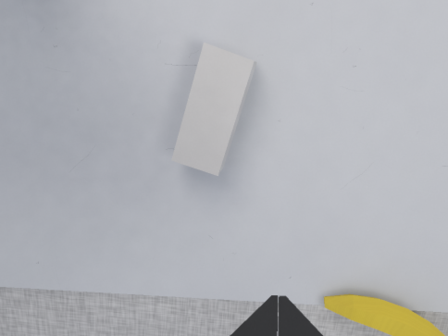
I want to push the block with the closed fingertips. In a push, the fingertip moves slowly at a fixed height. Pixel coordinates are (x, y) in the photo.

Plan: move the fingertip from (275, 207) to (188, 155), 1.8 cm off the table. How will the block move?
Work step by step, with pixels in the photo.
In the photo, it goes mostly left.
The center of mass is at (214, 110).
The push's line passes below the center of mass.
Pushing left, below the center of mass, turns it clockwise.
Answer: It slides, and turns clockwise by about 30° (seen from above).
